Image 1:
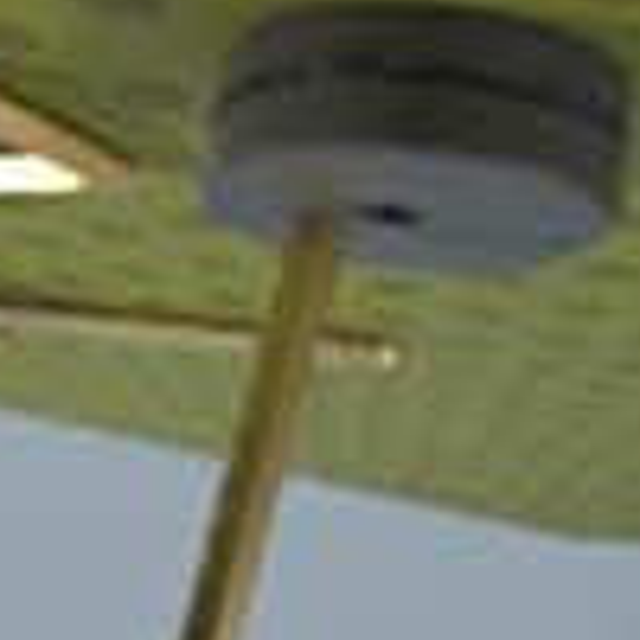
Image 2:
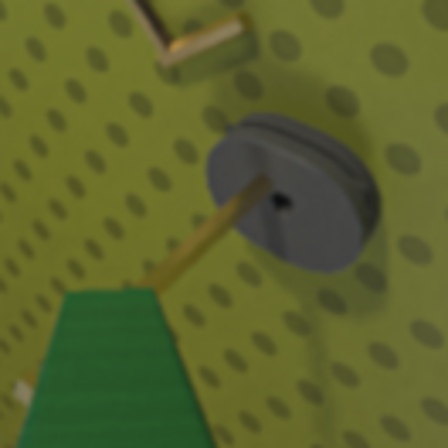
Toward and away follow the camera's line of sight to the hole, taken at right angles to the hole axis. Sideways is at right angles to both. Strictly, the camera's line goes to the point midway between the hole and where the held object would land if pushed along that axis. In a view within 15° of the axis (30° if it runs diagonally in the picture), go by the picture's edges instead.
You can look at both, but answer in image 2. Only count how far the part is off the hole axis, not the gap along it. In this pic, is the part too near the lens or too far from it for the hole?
Too near
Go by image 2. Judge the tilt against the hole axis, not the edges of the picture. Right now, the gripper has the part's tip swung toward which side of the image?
Right
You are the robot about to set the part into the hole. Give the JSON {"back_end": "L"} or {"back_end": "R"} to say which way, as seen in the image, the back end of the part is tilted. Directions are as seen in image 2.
{"back_end": "L"}
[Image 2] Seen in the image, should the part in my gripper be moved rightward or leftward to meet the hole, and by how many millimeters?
Rightward, 4.3 mm
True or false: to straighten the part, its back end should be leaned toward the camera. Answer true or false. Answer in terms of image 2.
false
